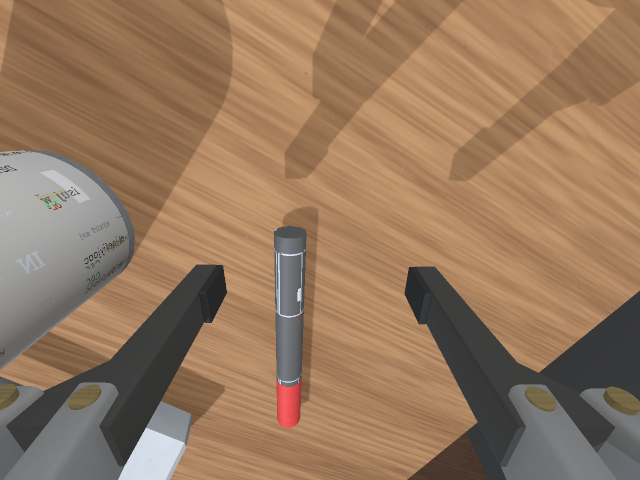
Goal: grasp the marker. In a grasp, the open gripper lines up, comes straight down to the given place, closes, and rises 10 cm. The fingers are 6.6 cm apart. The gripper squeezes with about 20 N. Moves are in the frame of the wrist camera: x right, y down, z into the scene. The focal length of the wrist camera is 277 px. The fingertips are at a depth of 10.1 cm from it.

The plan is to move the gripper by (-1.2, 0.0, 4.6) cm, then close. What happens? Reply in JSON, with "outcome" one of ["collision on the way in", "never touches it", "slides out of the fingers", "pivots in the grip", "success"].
{"outcome": "success"}

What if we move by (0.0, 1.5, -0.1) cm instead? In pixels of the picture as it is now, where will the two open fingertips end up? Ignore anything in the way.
(224, 320) and (407, 322)

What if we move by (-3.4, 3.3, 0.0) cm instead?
(133, 369) and (314, 370)

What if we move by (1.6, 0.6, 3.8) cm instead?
(283, 279) and (414, 280)
